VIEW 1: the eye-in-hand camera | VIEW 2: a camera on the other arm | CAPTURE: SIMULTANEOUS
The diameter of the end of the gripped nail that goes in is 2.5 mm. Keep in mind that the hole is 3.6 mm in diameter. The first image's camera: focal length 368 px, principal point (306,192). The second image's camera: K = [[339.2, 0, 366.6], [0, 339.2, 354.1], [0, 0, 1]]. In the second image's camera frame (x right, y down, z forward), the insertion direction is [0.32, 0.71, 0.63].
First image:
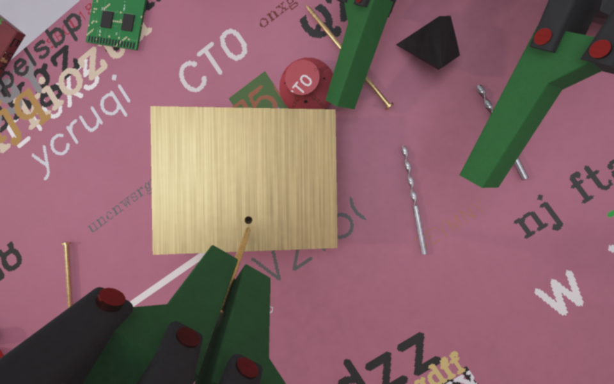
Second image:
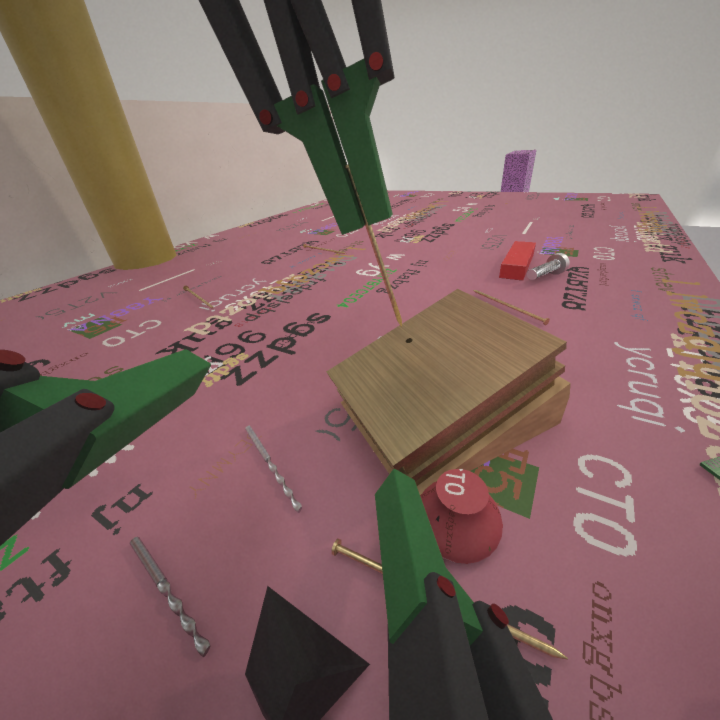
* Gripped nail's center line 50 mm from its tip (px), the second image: (367,222)
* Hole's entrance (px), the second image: (409,340)
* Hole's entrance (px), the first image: (248,220)
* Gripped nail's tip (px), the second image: (401,326)
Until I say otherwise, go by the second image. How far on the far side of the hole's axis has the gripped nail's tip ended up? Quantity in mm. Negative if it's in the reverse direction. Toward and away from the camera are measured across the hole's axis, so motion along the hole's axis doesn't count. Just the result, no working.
+2.3
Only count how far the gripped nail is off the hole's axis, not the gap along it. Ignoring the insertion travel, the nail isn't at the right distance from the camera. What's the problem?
It's too far from the camera.
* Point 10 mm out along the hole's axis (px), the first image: (248,221)
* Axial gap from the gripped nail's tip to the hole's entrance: 7.9 mm
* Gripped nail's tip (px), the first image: (249,227)
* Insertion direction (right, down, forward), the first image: [-0.14, 0.00, 0.99]
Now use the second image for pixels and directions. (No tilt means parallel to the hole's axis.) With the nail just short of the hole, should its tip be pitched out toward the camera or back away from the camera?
Back away from the camera
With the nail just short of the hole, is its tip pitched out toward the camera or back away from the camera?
Out toward the camera
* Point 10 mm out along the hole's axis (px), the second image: (403,325)
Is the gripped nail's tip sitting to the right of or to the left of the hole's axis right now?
Left
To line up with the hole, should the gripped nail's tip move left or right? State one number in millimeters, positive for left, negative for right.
-1.3
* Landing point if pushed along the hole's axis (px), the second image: (405,338)
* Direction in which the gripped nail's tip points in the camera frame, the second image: [0.33, 0.85, 0.42]
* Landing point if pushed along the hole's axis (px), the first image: (249,225)
